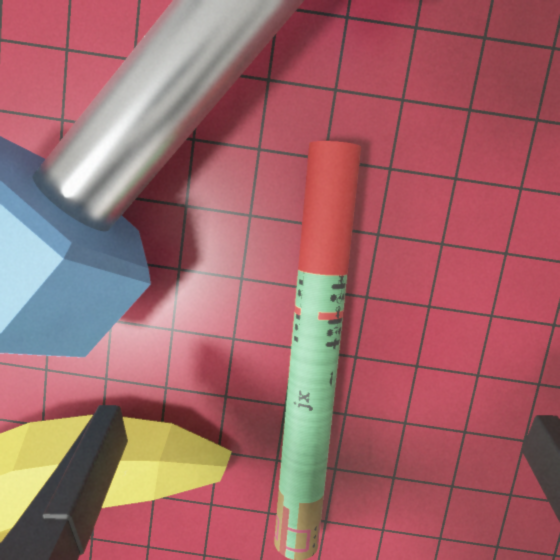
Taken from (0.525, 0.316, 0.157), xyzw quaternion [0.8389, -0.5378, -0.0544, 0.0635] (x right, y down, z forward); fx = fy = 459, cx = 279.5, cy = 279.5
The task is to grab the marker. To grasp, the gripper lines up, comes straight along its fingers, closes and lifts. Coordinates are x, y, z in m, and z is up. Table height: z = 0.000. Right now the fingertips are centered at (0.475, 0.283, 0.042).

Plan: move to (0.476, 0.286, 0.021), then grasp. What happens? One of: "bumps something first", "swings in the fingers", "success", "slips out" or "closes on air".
closes on air

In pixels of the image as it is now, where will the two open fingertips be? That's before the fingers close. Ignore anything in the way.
(142, 385) and (486, 392)

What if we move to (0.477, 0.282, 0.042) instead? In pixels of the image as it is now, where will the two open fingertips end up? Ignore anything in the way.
(131, 421) and (534, 430)
